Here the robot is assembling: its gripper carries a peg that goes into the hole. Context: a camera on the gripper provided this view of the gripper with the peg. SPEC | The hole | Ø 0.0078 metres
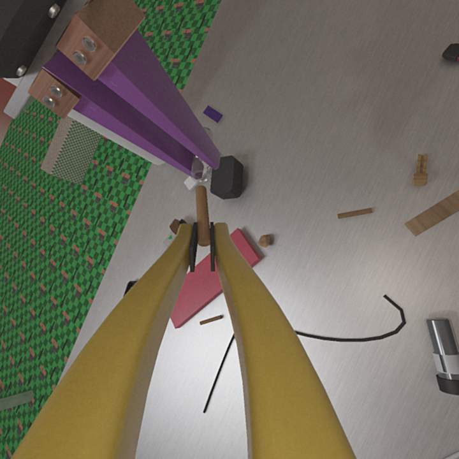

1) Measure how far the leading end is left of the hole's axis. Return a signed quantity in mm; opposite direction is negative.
-1
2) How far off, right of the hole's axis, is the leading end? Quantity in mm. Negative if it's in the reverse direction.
+1
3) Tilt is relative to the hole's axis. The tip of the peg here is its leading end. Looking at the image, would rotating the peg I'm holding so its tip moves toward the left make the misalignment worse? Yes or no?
Yes
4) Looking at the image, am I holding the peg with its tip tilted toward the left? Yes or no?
Yes
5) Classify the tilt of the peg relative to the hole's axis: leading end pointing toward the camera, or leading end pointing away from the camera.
Away
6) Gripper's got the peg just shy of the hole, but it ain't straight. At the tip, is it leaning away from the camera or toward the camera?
Away
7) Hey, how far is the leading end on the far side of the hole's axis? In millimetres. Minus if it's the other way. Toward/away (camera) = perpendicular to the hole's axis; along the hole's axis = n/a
-2
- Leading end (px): (200, 189)
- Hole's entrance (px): (201, 177)
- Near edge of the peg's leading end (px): (201, 185)
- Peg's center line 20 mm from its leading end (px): (202, 212)
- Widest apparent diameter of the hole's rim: 12 px
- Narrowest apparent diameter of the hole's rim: 8 px
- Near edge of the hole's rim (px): (201, 173)
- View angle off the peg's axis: 40.1 degrees
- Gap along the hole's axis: 11 mm
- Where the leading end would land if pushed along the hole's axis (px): (202, 175)
